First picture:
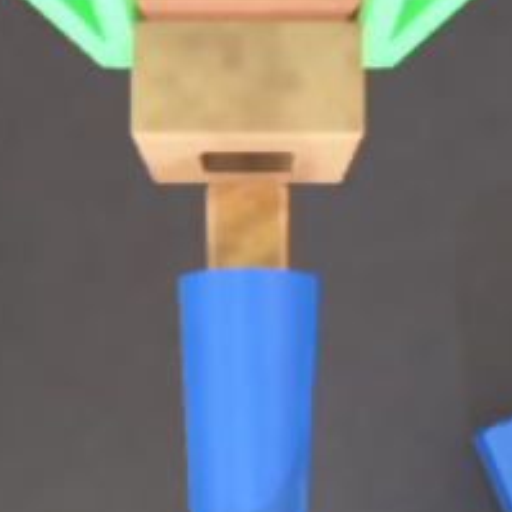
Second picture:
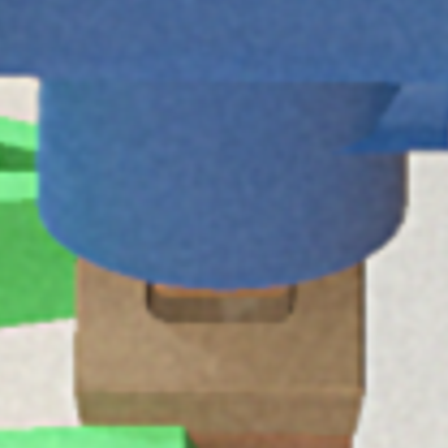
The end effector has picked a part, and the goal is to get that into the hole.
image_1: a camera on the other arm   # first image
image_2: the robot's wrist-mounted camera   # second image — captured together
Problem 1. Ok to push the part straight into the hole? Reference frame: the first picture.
Yes. It's lined up and straight, so guide it straight in.
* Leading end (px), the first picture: (247, 191)
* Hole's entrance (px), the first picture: (247, 163)
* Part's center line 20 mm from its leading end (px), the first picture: (247, 445)
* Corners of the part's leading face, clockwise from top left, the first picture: (209, 182), (286, 182), (282, 198), (212, 198)
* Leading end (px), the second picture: (221, 253)
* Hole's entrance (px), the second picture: (221, 267)
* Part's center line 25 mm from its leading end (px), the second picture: (224, 39)
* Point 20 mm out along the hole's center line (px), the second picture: (223, 111)
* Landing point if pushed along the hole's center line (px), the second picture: (221, 267)
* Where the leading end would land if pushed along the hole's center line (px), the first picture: (247, 163)
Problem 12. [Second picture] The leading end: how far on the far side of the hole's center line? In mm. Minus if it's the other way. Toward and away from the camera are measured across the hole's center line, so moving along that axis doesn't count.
0.0
